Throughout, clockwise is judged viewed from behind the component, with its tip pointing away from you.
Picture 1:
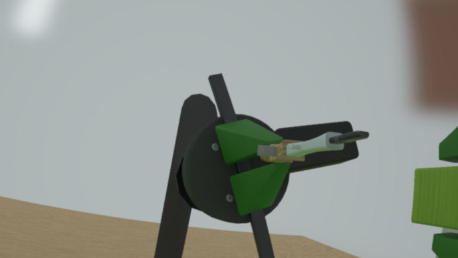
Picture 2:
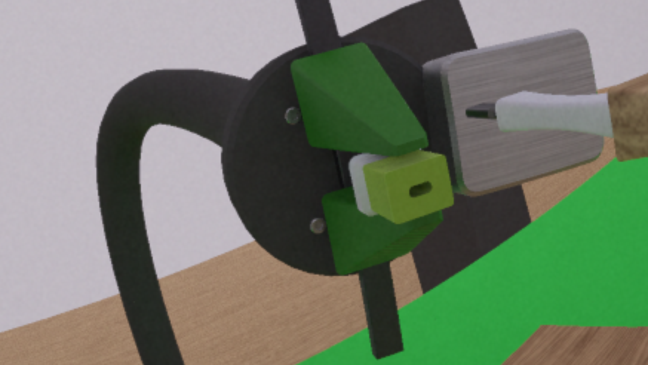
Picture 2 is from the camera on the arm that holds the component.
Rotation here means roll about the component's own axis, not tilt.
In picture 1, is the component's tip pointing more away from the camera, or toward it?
Toward

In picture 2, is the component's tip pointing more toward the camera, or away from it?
Away

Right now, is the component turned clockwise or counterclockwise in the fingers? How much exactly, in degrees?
Counterclockwise, 18°
